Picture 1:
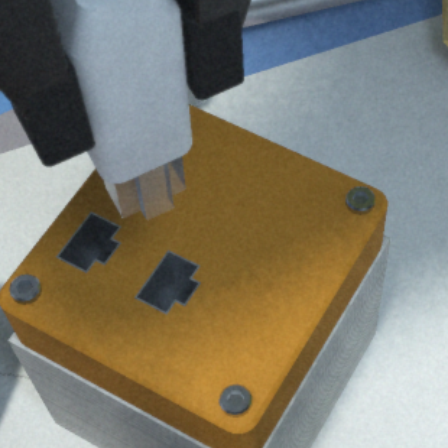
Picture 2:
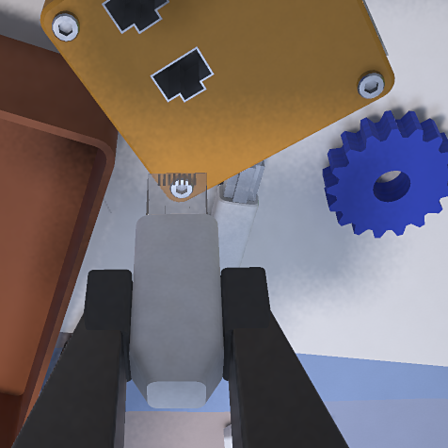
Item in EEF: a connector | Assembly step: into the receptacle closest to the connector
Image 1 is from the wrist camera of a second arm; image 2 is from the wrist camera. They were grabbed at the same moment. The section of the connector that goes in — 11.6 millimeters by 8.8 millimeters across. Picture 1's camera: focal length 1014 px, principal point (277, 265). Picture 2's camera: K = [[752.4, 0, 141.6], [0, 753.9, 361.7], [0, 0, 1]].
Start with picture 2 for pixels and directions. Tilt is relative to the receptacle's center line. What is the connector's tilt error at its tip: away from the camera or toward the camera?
The tip is off by 5° toward the camera.
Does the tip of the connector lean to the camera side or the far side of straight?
It leans to the camera side, by 5°.
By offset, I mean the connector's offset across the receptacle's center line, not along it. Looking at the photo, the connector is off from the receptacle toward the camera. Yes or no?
No
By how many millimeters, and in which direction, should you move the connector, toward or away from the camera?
4.0 mm toward the camera
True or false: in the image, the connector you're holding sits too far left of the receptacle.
True
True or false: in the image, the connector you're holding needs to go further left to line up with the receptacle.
False
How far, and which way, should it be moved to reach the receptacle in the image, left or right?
1.1 mm right
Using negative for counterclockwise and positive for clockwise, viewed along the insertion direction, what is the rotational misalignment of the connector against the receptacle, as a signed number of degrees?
+31°
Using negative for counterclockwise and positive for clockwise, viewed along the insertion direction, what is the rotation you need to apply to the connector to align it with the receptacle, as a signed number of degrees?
-31°
